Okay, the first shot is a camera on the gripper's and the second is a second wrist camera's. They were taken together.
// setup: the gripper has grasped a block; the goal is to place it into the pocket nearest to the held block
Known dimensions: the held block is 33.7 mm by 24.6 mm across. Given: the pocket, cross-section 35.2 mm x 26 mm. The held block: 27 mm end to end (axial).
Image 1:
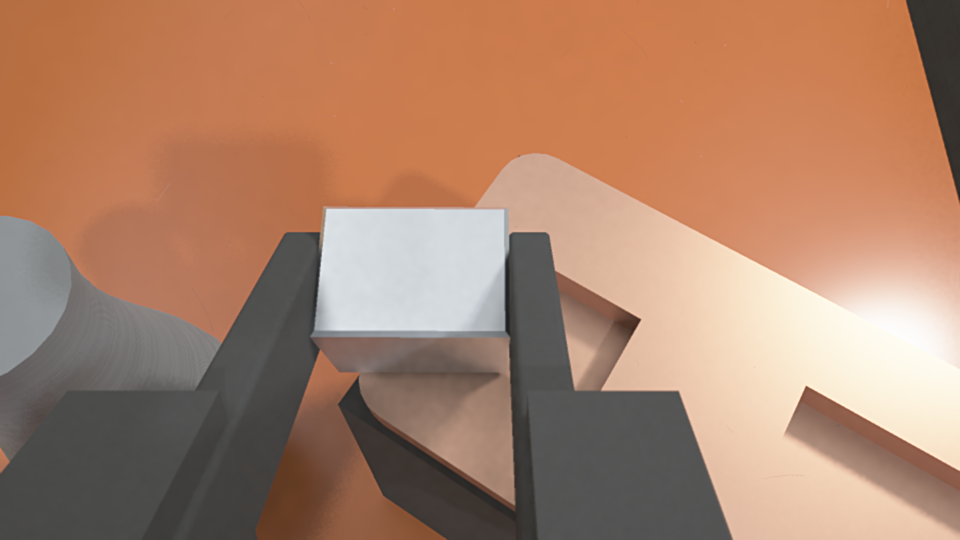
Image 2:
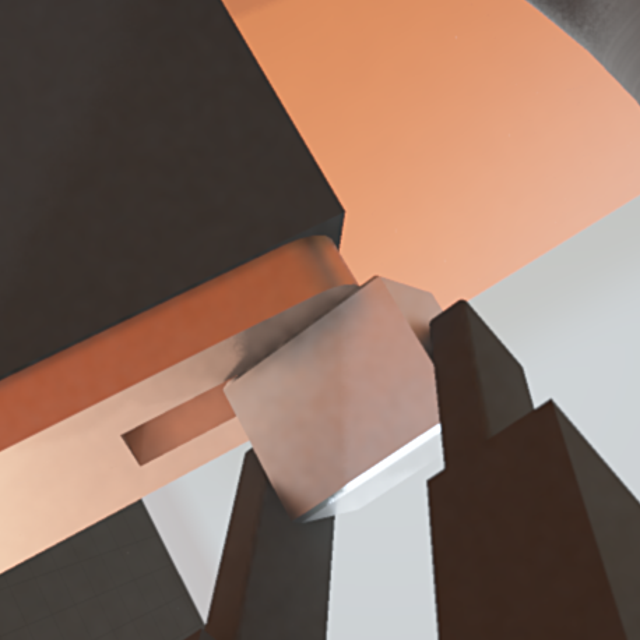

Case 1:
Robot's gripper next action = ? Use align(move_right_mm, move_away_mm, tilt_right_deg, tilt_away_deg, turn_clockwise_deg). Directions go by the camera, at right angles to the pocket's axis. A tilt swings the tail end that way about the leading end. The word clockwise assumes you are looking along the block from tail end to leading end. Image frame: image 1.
align(24.0, -2.3, 0, 2, 32)
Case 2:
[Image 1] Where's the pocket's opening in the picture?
(538,326)
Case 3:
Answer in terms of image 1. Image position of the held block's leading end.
(424,316)
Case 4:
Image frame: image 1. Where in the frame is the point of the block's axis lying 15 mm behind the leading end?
(418,291)
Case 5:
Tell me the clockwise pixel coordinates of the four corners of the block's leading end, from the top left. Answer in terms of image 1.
(352,265), (500,266), (501,369), (344,369)
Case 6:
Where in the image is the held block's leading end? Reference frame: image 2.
(329,335)
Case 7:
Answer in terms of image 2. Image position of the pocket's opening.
(221,405)
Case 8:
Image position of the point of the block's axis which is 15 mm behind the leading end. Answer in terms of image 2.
(370,407)
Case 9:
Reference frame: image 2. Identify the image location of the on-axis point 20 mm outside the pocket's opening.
(273,502)
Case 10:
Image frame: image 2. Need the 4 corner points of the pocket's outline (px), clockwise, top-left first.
(119,435), (309,338), (304,380), (140,466)
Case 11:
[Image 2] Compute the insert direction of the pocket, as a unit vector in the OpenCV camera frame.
[-0.50, -0.82, 0.26]
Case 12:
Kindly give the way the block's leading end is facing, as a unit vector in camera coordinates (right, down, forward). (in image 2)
[-0.49, -0.82, 0.30]
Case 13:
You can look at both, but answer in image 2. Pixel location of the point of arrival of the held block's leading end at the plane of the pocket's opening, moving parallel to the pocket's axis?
(327,332)
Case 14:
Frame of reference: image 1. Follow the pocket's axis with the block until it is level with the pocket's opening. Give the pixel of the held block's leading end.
(425,317)
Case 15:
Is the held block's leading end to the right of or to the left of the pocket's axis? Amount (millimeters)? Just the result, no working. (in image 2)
22.7 mm right
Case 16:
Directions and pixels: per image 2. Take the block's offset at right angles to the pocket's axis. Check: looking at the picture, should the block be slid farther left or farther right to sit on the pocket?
Farther left
